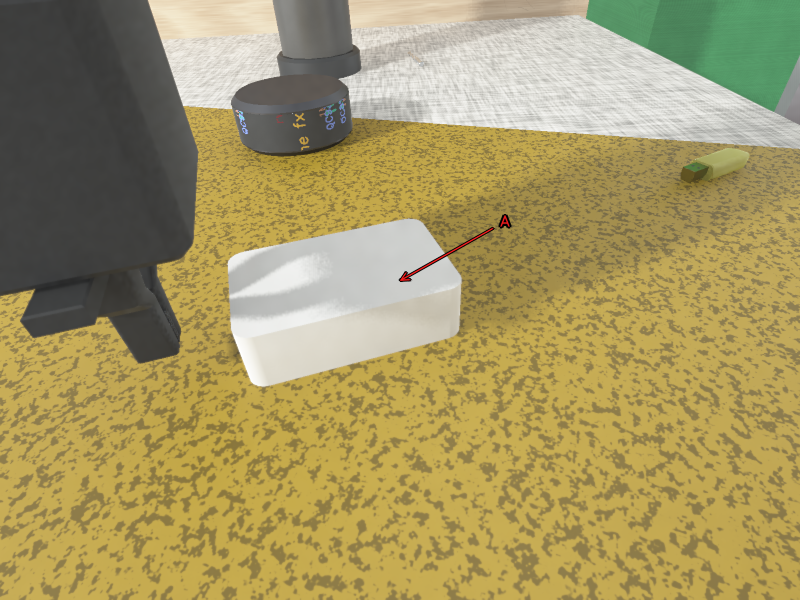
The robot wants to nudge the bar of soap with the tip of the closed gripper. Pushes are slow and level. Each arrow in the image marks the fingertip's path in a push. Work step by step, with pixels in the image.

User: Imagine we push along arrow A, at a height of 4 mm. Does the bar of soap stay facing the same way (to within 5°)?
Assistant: Center of mass: (343, 293)
Path: (492, 228) to (401, 280)
Looking along the push, its line passes 1 mm left of the center of mass.
That leaves almost no lever to turn it.
Answer: Yes
